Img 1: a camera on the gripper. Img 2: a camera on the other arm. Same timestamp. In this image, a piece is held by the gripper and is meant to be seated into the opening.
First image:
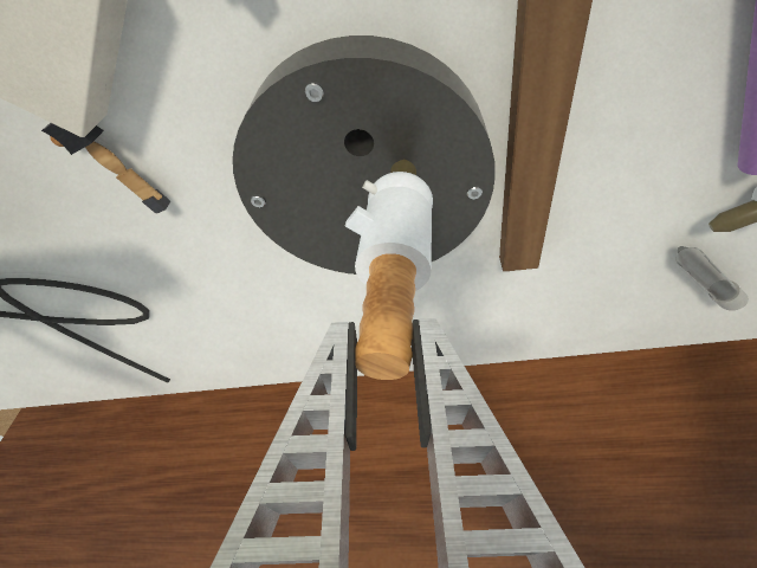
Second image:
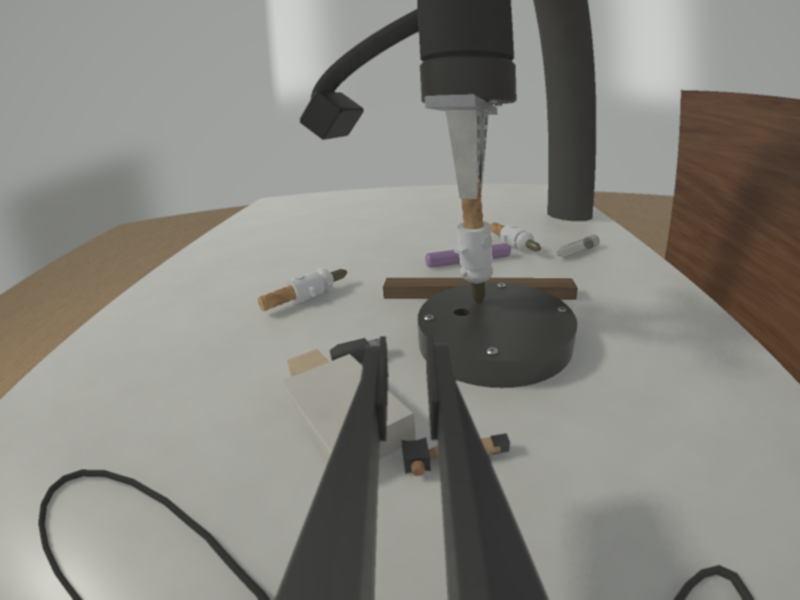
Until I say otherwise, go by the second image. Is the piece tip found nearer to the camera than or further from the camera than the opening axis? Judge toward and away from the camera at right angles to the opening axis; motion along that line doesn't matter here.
Further
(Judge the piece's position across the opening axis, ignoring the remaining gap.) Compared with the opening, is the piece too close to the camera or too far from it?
Too far
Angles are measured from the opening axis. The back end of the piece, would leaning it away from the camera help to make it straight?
Yes
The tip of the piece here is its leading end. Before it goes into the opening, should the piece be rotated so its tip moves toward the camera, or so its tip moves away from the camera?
It should be rotated so its tip moves toward the camera.
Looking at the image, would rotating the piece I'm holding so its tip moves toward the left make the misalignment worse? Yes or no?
No
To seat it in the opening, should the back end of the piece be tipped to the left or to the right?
right
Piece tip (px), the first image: (404, 164)
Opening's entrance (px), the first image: (359, 143)
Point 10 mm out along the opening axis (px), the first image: (357, 158)
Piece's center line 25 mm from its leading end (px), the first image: (399, 204)
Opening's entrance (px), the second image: (461, 312)
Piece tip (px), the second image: (478, 301)
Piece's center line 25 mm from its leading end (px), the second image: (476, 269)
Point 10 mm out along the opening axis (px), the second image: (461, 298)
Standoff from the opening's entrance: 0 mm
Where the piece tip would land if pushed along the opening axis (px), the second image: (478, 302)
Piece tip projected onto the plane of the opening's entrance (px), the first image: (404, 164)
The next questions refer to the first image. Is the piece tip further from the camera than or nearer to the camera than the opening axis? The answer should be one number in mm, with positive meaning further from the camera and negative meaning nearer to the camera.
8
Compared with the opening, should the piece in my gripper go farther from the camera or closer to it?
It should go closer to the camera.
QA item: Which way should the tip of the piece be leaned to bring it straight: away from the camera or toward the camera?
The tip should be leaned 3° toward the camera.
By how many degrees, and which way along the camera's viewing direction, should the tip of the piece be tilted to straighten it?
3° toward the camera
